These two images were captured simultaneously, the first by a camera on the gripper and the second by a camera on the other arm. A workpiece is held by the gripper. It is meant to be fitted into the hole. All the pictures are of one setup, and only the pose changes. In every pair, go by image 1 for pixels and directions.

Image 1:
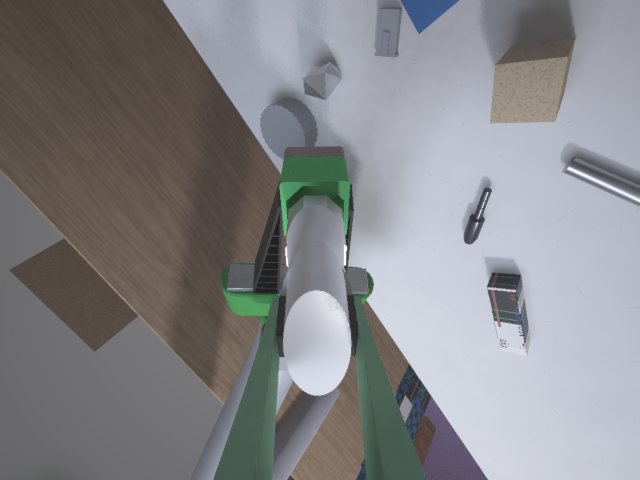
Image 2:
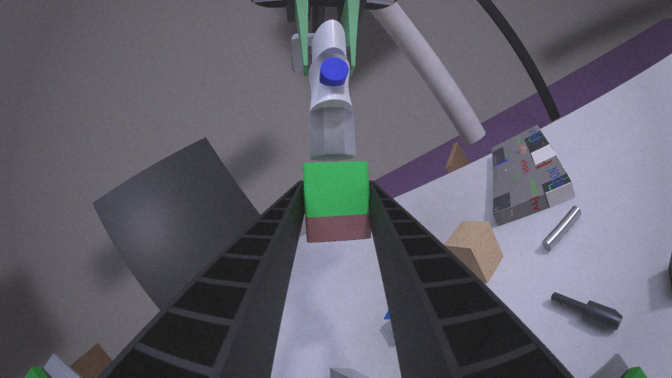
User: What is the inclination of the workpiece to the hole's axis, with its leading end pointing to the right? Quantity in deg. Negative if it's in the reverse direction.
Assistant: 0
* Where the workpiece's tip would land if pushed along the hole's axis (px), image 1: [315, 211]
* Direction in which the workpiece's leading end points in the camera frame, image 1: [0.00, -0.64, 0.77]

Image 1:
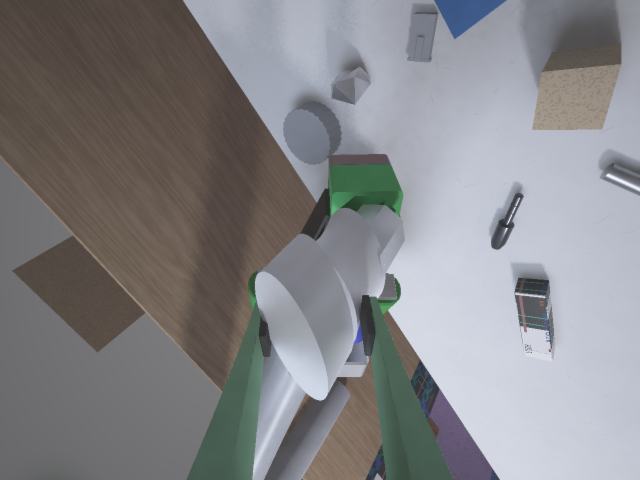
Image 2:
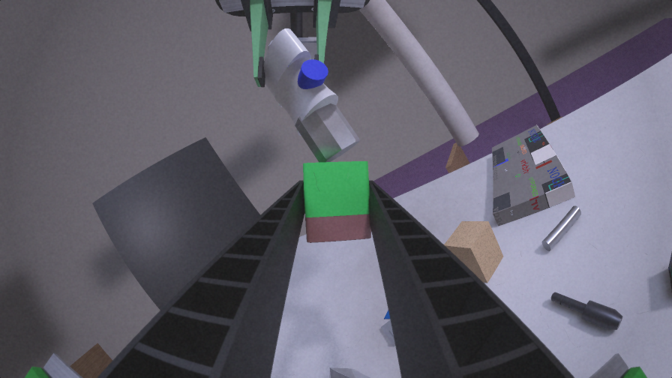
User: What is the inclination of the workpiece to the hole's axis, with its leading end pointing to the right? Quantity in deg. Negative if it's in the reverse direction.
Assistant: 29
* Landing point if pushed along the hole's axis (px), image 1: [376, 217]
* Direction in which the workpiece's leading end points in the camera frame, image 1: [0.51, -0.54, 0.67]

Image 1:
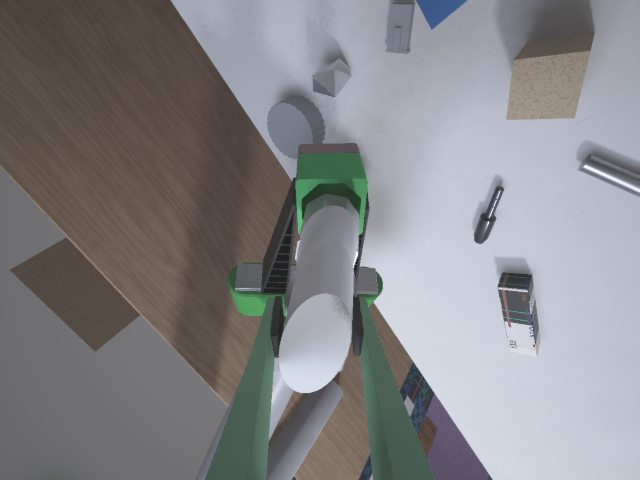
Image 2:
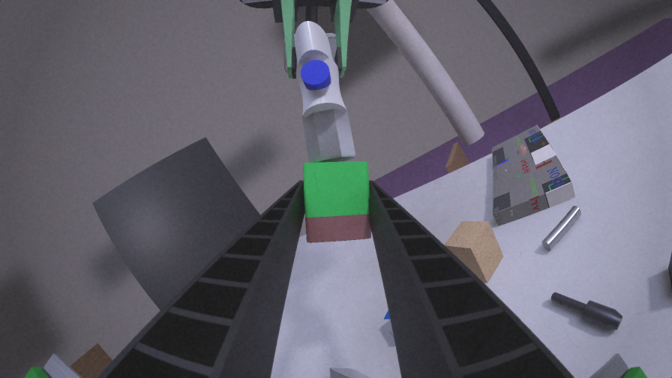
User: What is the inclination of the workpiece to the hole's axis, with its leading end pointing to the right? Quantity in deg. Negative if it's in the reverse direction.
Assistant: 7
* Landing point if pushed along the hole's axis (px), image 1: [331, 213]
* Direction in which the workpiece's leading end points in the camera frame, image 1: [0.12, -0.65, 0.75]
